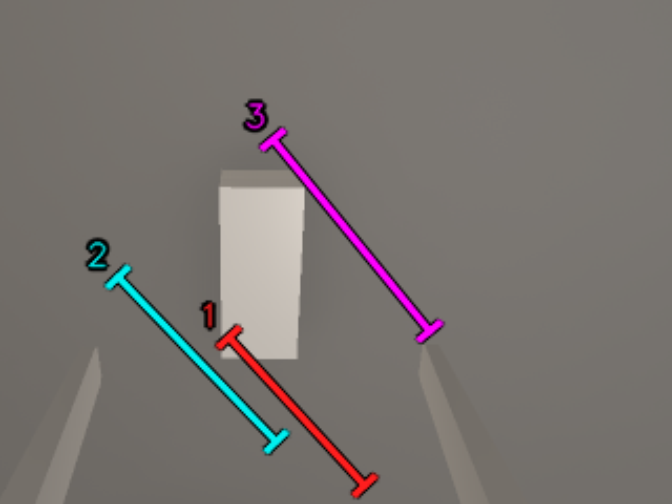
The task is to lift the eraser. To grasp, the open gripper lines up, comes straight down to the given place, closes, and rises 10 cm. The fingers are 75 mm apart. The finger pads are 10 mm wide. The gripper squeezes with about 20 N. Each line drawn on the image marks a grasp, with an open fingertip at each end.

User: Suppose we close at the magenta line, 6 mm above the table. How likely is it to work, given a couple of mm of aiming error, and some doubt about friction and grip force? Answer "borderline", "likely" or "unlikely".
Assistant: unlikely
